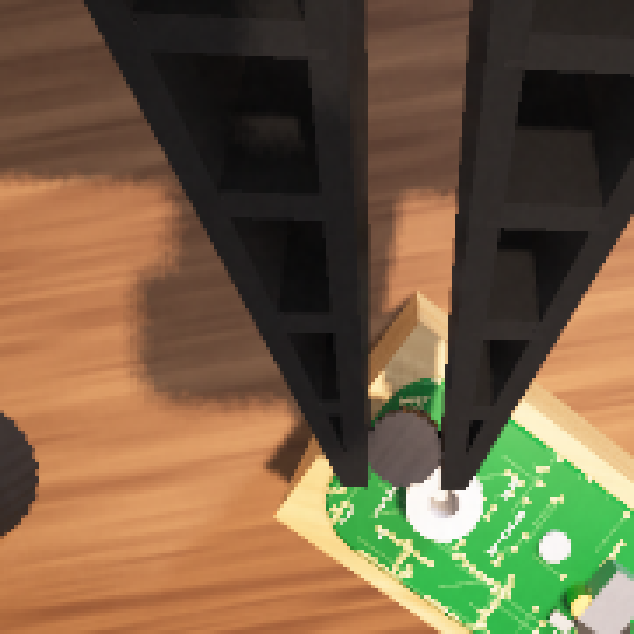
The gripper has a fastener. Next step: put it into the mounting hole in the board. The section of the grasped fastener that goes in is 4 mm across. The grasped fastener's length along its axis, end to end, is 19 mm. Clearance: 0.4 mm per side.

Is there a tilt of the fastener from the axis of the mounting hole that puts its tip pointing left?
no
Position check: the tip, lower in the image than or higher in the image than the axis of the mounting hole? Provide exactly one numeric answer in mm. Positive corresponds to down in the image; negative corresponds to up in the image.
-14.3
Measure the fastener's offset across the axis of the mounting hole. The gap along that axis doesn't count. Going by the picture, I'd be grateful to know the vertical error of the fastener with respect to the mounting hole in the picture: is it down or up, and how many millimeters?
Up, 14.3 mm
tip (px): (418, 421)
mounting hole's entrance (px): (444, 504)
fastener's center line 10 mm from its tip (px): (411, 435)
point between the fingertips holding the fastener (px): (404, 464)
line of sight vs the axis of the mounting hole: 16°
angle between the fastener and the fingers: 48°
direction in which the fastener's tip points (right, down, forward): [0.06, -0.24, 0.97]
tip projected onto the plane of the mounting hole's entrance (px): (417, 412)
